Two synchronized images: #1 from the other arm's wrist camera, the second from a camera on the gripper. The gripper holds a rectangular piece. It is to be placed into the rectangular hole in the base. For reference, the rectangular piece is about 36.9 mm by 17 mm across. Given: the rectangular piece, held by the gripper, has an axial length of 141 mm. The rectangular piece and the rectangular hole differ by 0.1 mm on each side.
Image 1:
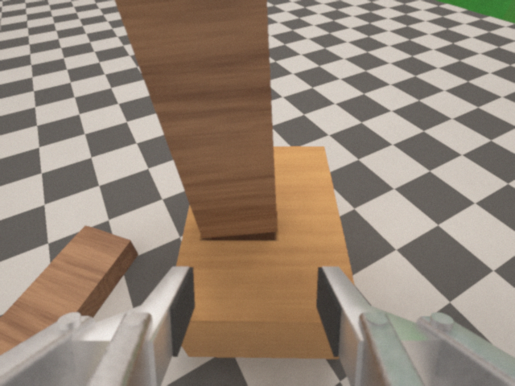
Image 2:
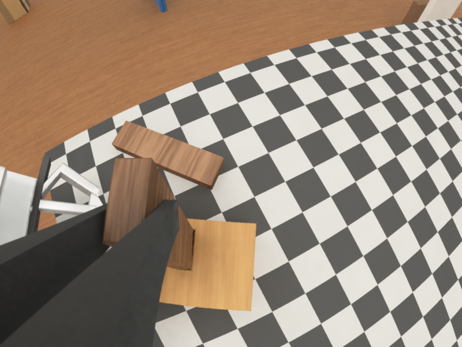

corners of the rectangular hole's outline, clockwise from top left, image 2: (176, 228), (194, 229), (191, 269), (172, 267)
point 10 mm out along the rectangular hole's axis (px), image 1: (238, 212)
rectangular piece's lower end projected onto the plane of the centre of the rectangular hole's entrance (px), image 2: (183, 248)
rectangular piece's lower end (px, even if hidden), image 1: (239, 222)
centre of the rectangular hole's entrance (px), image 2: (183, 248)
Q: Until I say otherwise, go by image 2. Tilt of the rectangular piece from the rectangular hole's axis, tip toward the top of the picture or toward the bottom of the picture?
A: down
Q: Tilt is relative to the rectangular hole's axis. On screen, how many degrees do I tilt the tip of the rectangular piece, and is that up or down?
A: 3°, up
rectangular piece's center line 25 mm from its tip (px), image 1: (233, 188)
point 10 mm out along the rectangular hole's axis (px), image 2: (181, 247)
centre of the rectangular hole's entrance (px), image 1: (239, 225)
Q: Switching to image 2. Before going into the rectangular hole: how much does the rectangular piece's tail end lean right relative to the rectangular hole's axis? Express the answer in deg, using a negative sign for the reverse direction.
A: 1
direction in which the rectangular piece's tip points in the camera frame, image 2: [-0.01, 0.41, 0.91]
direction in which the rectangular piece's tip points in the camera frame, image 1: [0.08, 0.68, 0.73]
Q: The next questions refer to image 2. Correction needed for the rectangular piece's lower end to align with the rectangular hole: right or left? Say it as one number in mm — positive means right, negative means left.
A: 0
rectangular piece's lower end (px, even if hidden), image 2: (182, 248)
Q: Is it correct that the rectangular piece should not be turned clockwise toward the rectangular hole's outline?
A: No
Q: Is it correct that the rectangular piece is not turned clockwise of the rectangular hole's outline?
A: Yes
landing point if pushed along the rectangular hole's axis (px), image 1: (239, 225)
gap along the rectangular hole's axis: 3 mm
